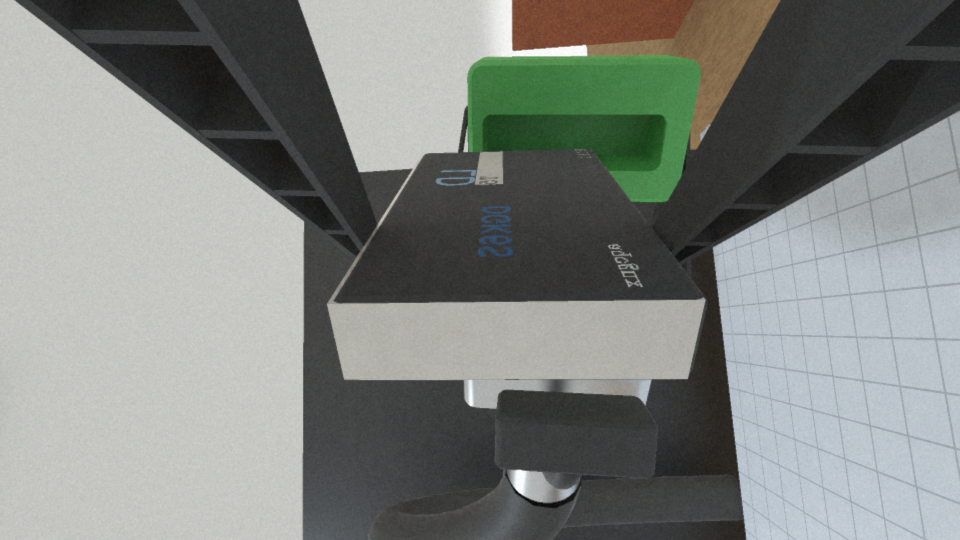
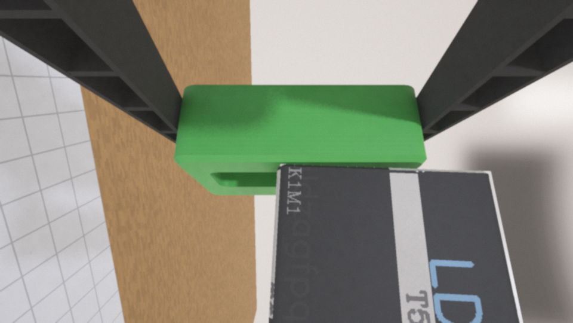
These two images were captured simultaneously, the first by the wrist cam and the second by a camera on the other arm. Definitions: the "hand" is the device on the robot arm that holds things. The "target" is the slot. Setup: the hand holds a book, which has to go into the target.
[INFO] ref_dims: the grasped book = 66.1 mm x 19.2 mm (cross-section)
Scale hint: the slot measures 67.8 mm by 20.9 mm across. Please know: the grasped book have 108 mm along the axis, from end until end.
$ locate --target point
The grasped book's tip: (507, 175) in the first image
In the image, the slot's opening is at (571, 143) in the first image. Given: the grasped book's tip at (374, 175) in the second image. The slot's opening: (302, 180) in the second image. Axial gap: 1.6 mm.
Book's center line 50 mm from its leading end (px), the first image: (509, 222)
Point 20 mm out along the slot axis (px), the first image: (577, 156)
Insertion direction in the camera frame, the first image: [0.08, -0.46, 0.88]
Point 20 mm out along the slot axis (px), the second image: (303, 233)
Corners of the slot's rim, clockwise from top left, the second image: (207, 172), (400, 172), (381, 186), (221, 186)
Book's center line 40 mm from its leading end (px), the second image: (383, 305)
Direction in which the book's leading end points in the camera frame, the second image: [0.04, -0.94, 0.33]
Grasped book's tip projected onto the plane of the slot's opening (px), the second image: (374, 170)
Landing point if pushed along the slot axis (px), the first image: (507, 173)

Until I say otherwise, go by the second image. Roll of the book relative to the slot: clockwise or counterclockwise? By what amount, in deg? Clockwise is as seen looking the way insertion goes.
Counterclockwise, 1.5°

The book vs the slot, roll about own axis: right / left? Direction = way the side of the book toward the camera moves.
Left

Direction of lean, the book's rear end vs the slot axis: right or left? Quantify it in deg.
Left, 2.5°

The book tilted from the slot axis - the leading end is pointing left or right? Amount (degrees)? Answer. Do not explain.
Right, 2.5°

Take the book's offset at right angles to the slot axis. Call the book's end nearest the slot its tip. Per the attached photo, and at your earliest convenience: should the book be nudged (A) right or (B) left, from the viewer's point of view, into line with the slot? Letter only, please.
B

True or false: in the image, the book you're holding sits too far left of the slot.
False

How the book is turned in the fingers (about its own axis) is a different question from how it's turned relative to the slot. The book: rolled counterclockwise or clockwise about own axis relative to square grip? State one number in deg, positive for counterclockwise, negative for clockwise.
3.1

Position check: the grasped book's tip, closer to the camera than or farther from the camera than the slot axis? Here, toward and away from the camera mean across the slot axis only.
Closer
